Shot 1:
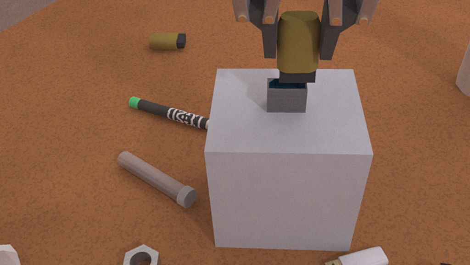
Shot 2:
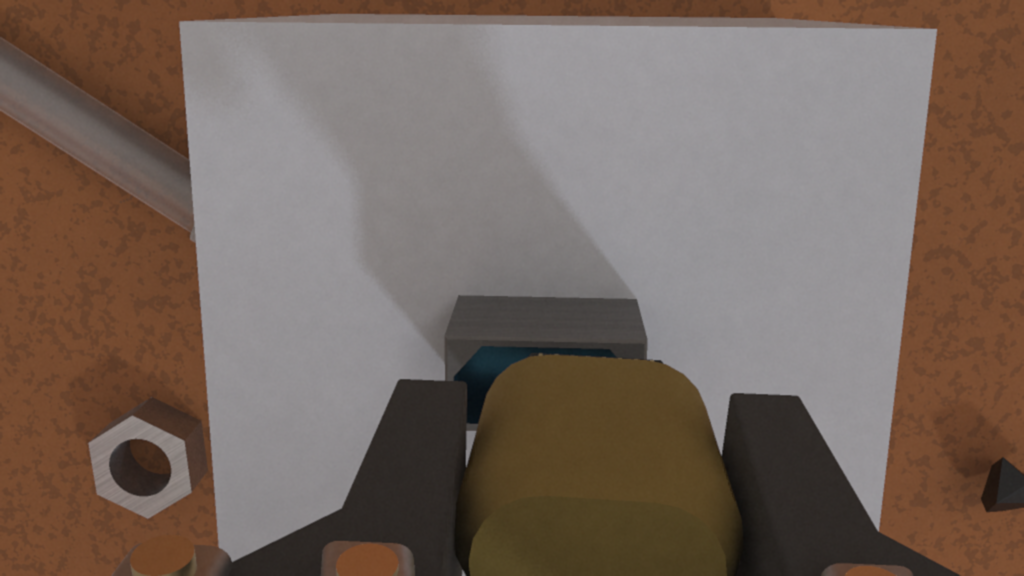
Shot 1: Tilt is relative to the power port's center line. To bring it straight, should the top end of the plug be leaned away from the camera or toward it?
Lean it 2 degrees toward the camera.

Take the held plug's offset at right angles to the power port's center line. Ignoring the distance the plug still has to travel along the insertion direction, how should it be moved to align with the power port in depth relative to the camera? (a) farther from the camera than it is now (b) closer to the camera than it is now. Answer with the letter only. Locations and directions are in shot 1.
b

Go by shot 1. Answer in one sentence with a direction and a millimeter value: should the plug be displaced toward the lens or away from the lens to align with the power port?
It should be displaced 1.0 mm toward the lens.

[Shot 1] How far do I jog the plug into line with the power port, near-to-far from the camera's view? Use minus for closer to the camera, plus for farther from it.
-1.0 mm

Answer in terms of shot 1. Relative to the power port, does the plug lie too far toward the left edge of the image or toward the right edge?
It lies too far toward the right edge.

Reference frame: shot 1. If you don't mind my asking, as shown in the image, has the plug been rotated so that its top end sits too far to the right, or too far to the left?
Its top end sits 2° too far to the left.
